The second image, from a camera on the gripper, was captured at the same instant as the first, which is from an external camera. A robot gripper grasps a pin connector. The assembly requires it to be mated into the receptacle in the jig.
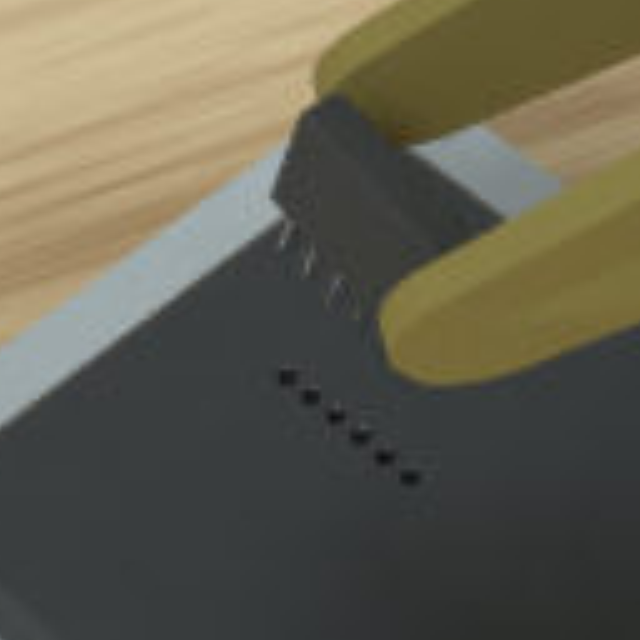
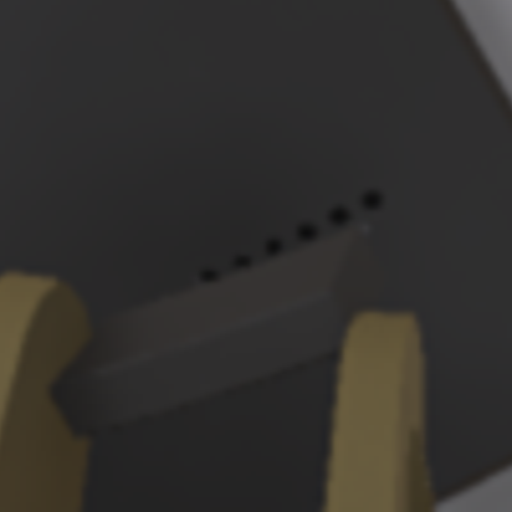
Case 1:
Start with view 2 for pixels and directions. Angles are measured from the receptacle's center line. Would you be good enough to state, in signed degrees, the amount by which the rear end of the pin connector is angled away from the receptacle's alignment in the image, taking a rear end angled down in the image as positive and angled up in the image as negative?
+10.6°
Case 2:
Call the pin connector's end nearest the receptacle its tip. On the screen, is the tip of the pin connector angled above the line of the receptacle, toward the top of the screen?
Yes
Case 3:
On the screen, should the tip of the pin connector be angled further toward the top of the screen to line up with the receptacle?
No
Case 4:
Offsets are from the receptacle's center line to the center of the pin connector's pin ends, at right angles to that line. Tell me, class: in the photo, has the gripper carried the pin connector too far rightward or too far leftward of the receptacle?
It has carried it too far leftward.
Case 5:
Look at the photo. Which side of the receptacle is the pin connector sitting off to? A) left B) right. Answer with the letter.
A
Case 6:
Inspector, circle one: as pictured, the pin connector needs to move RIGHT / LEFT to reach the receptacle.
Right
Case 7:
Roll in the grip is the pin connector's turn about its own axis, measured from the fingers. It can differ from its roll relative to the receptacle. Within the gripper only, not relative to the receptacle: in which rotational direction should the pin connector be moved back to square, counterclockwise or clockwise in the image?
Clockwise
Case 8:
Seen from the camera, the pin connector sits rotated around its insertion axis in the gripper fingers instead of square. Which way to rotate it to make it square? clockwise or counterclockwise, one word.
clockwise
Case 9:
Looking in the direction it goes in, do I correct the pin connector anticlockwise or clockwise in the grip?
clockwise
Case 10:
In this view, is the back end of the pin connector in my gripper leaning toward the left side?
Yes
